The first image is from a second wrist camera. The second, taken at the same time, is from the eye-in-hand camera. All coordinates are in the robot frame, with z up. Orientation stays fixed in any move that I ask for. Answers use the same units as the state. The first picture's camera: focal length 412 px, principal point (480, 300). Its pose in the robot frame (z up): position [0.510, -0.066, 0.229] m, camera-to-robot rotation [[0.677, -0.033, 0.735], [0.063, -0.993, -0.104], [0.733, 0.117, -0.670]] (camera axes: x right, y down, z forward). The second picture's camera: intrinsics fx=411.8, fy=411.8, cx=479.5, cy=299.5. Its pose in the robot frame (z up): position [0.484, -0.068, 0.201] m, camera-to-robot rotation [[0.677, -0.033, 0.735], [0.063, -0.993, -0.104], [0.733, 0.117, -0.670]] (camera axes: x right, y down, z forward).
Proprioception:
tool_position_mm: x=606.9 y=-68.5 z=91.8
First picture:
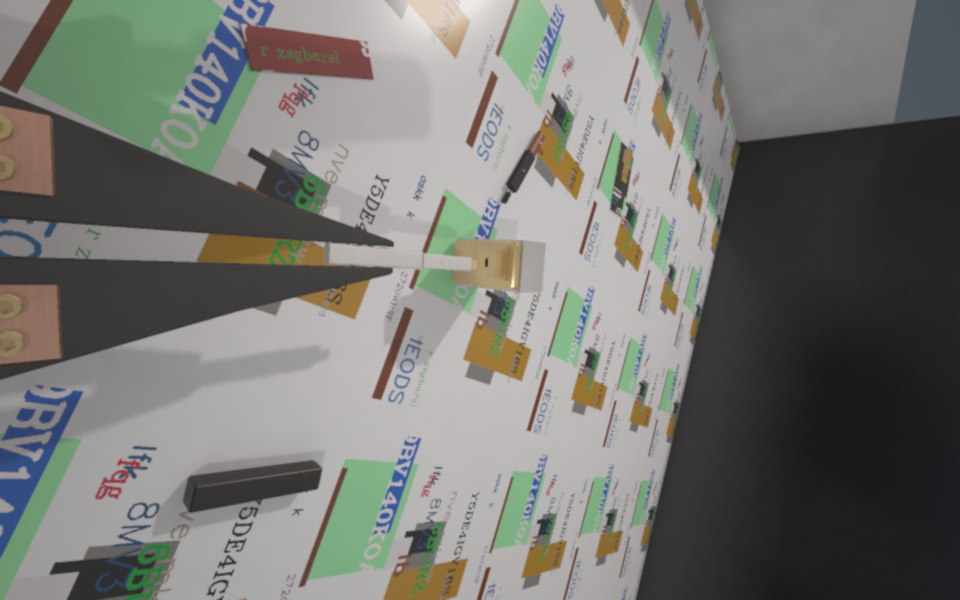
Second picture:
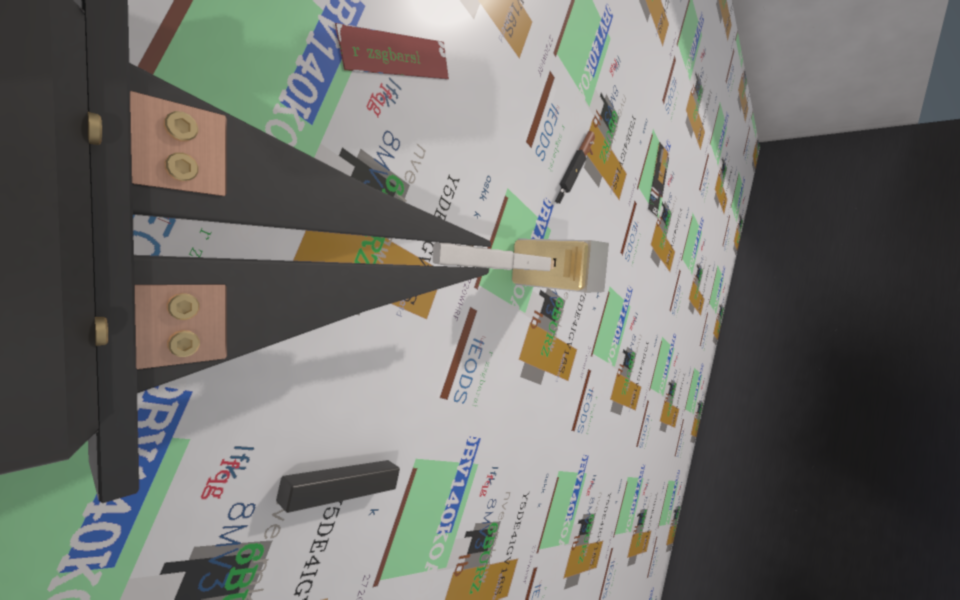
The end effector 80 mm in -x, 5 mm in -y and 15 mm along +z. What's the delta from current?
x=-80.0 y=-5.0 z=15.0
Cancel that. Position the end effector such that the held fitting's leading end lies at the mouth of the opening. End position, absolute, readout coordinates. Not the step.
x=631.2 y=-67.4 z=77.3
